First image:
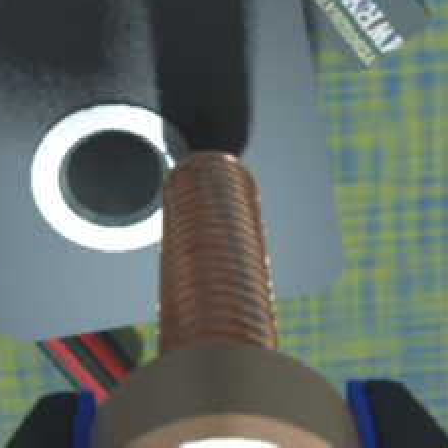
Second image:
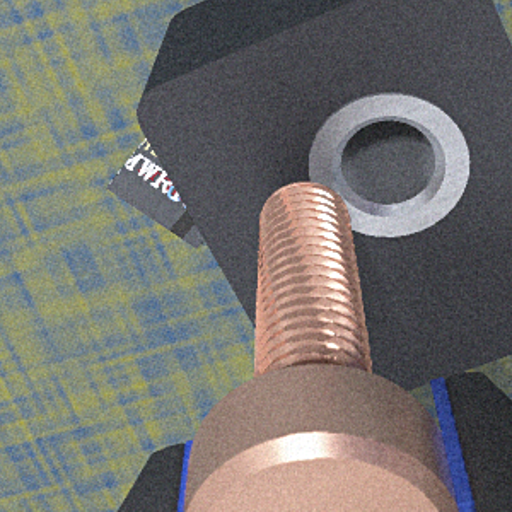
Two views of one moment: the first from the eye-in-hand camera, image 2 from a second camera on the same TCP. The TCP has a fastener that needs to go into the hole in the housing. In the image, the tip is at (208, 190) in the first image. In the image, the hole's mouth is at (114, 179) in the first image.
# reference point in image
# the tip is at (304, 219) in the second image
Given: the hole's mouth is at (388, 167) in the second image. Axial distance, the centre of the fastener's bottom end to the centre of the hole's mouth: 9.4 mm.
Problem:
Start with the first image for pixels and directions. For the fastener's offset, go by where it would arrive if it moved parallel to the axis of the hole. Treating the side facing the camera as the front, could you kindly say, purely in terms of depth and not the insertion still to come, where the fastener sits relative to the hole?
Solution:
In front of it
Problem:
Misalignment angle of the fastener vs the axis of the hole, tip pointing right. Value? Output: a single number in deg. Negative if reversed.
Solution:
1
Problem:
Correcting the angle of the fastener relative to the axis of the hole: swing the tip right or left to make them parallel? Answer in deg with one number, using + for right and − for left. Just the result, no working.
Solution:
-1
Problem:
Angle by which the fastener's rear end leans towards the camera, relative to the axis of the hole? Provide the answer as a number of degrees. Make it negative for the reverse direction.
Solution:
0
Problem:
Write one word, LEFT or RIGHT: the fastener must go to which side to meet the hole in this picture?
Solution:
LEFT
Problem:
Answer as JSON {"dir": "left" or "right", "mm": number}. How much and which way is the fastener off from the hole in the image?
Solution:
{"dir": "right", "mm": 20}
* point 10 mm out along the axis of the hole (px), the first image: (112, 205)
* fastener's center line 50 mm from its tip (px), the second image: (313, 382)
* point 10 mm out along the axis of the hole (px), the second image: (392, 190)
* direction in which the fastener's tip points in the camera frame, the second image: [0.01, -0.32, 0.95]
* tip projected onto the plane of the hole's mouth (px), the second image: (304, 197)
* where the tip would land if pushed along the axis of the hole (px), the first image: (206, 166)
